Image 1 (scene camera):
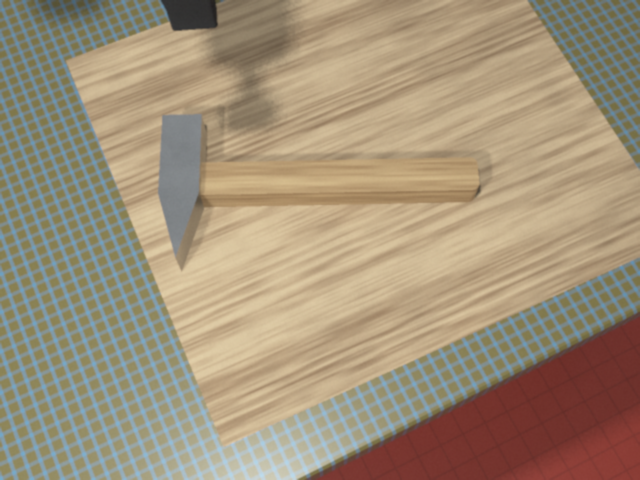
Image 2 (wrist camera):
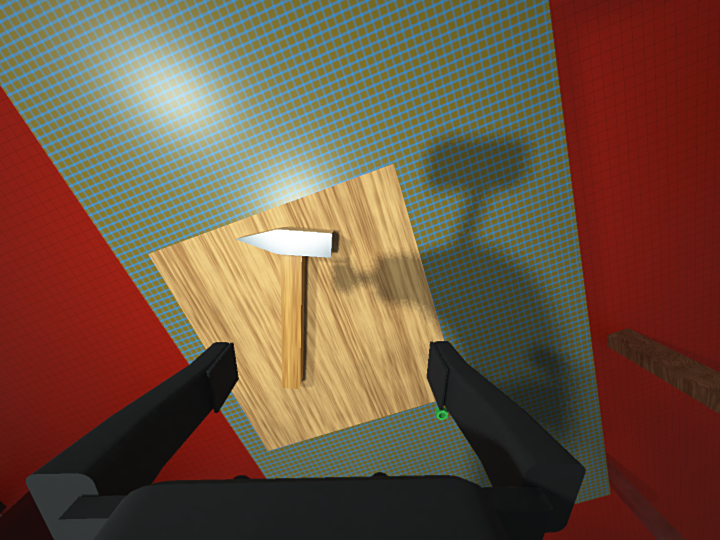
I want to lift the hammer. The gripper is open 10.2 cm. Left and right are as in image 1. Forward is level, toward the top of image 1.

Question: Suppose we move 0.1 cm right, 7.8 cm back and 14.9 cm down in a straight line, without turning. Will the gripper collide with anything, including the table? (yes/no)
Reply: no
